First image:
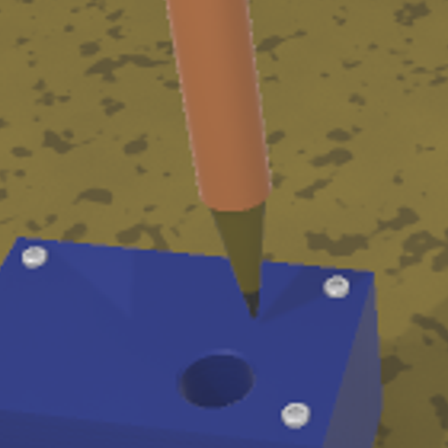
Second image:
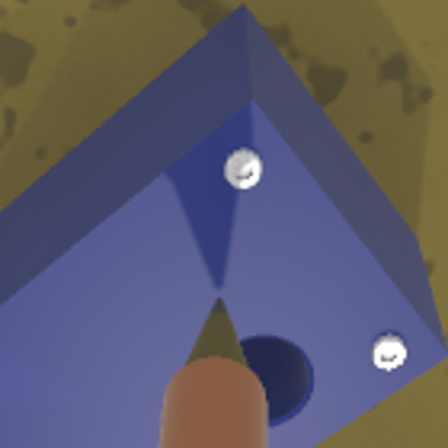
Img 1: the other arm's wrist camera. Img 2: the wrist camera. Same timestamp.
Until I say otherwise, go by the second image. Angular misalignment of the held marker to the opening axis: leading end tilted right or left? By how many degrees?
right, 2 deg
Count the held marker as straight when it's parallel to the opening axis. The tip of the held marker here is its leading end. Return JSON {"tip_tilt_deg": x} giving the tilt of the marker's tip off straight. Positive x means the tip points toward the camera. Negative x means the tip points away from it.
{"tip_tilt_deg": -2}
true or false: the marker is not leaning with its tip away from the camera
false
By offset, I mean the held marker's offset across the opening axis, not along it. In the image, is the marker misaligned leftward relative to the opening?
Yes
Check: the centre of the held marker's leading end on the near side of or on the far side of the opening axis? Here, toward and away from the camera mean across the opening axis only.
near side
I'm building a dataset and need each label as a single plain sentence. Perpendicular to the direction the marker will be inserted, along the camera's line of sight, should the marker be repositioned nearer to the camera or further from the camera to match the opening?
It should be repositioned further from the camera.
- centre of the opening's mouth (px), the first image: (216, 377)
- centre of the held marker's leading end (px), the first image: (254, 316)
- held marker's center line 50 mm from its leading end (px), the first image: (214, 53)
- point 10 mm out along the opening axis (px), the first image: (208, 334)
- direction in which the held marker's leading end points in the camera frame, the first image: [0.03, 0.74, 0.67]
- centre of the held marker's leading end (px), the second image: (219, 302)
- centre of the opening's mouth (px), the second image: (261, 382)
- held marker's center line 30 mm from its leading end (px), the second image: (213, 423)
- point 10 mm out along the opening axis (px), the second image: (265, 422)
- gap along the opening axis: 0.21 cm
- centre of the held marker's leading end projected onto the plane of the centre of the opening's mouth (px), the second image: (219, 294)
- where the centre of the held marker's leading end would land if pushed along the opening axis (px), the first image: (255, 325)
